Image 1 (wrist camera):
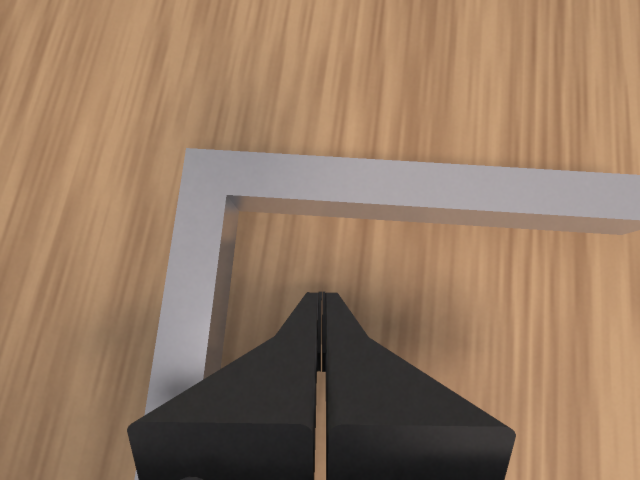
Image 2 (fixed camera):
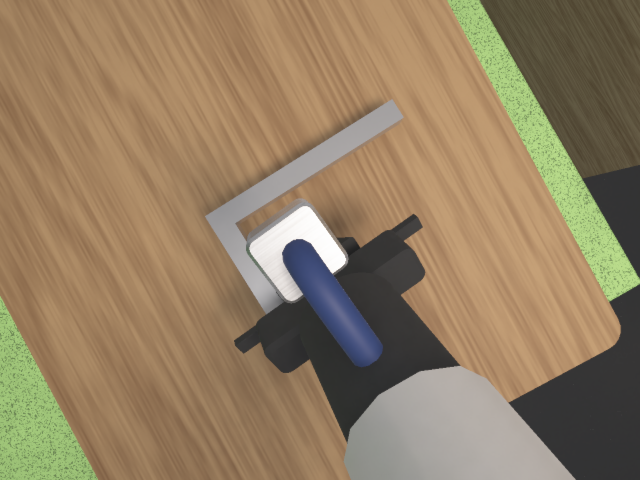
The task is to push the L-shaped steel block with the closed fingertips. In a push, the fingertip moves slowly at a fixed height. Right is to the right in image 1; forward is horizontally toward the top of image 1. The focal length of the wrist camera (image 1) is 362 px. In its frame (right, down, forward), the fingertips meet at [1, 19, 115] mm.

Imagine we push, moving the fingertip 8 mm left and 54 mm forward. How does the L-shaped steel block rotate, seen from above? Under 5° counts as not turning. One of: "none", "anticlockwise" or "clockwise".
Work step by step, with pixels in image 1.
The push goes from [322, 299] to [298, 142].
In image 1, it goes mostly up.
The center of mass is at [339, 239].
The push's line passes left of the center of mass.
Pushing up, left of the center of mass, turns it clockwise.
Answer: clockwise
